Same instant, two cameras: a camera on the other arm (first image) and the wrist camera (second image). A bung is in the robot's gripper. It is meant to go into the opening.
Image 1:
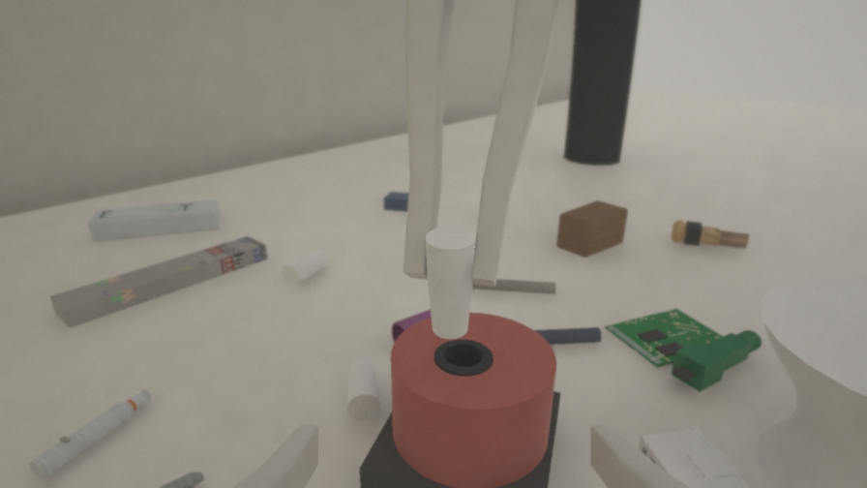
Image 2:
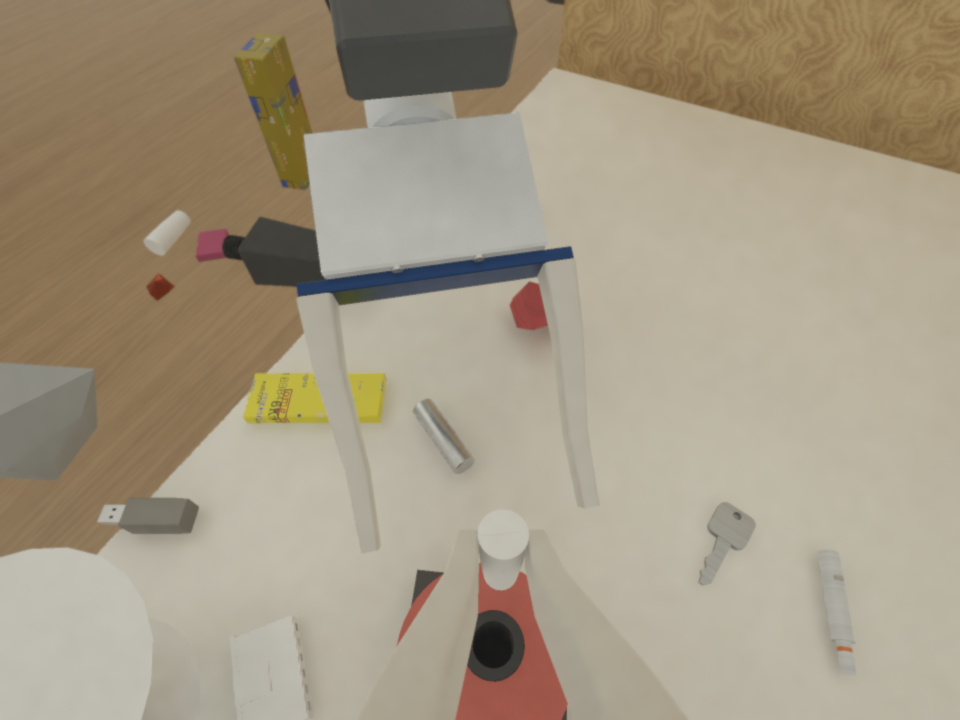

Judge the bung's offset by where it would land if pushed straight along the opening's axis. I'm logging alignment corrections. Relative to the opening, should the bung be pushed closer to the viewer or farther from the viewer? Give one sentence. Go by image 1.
It should be pushed farther from the viewer.

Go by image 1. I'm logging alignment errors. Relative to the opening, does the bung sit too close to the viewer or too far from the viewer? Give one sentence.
It sits too close to the viewer.

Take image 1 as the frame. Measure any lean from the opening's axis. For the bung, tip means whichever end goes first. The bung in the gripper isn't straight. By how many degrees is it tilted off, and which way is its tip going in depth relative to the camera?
6°, tip away from the camera

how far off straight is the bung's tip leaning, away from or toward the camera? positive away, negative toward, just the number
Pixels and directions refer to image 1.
+6°

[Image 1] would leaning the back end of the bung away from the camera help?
yes

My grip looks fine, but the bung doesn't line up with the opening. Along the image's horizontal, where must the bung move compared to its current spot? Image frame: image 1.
To the right of it.

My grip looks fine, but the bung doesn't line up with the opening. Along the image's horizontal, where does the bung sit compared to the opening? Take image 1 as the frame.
To the left of it.
